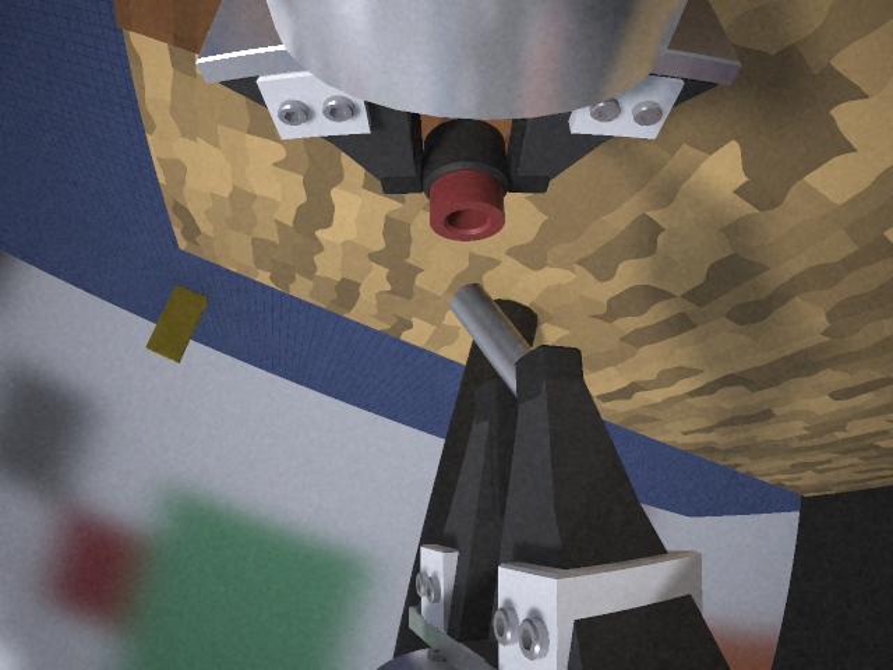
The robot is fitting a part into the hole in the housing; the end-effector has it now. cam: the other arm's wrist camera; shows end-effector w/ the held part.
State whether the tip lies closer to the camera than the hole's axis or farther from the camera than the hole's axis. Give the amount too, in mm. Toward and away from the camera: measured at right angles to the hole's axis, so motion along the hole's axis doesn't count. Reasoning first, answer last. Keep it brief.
Tip at (463, 294), hole at (467, 222)
Gap along the axis ≈ 19.3 mm
Pushed straight in, it lands at (461, 214)
Its miss has a component of 8.4 px closer to the camera
Scale that way ≈ 2.39 px/mm
Offset = 8.4 / 2.39 = 3.5 mm
Answer: Closer, 3.5 mm
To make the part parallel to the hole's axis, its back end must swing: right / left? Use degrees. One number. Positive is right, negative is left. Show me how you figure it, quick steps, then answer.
Tip at (463, 294)
10 mm back along its center line: (491, 330)
If it were straight, that would be at (465, 341)
The difference has a component of 26.7 px right
At about 5.11 px/mm, that's 26.7 / 5.11 = 5.2 mm
Its back end leans asin(5.2 / 10) = 31° that way, so its tip points left
Answer: -31
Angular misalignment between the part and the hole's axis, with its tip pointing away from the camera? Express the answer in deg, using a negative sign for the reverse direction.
10
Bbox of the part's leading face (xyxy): [451, 283, 476, 305]
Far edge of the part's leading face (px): (465, 301)
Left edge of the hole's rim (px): (447, 223)
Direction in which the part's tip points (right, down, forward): [-0.52, -0.73, 0.44]
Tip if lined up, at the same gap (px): (470, 301)
